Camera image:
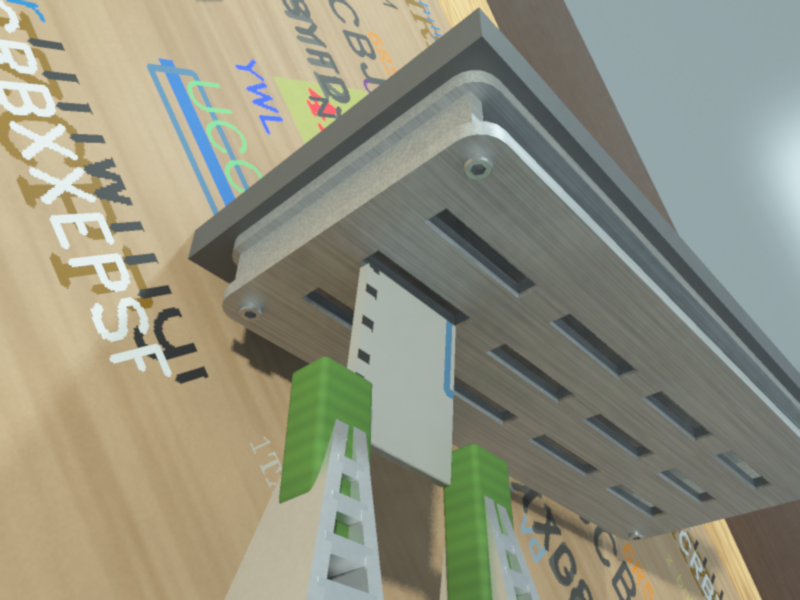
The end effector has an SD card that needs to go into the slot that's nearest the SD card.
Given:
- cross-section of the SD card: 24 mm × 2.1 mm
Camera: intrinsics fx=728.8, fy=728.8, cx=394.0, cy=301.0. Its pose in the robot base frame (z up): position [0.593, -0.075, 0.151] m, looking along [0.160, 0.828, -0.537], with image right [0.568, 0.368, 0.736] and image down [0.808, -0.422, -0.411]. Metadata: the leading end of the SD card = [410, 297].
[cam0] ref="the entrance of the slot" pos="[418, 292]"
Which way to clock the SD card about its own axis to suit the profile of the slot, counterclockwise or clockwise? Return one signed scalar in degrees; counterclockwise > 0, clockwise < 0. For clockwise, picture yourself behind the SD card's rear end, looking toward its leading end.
0
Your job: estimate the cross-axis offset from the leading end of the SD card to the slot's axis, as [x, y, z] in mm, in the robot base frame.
[1.1, 0.7, 1.0]
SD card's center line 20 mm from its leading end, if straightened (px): [409, 391]
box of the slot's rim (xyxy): [362, 252, 470, 327]
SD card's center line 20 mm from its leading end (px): [402, 394]
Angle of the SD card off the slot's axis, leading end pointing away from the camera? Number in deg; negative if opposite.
-2
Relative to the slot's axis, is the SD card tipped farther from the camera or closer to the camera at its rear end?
farther
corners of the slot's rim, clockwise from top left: [362, 262], [378, 252], [470, 320], [454, 327]
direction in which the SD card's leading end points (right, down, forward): [0.08, -0.81, 0.59]
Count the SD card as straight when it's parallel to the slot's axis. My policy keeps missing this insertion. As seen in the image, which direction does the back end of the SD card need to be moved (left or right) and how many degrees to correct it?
Right, 3 degrees
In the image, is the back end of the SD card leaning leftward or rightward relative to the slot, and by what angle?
Leftward, 3°
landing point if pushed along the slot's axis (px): [410, 291]
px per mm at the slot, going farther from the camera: 3.4
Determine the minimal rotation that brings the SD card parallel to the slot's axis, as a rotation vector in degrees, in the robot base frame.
[-4, -2, 0]
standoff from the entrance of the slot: 1.5 mm
